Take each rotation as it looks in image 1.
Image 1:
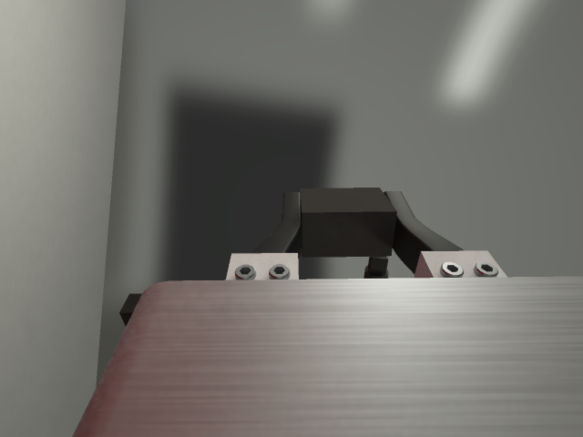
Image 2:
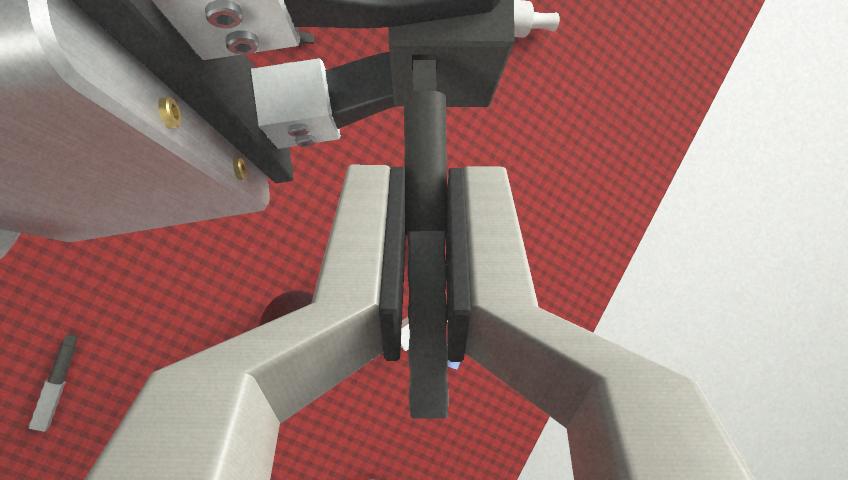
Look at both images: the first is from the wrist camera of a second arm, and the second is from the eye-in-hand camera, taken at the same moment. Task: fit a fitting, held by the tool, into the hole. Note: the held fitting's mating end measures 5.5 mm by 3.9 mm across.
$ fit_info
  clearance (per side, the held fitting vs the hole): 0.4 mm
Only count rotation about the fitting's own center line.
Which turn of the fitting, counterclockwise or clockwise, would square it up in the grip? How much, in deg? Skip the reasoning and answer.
0 degrees
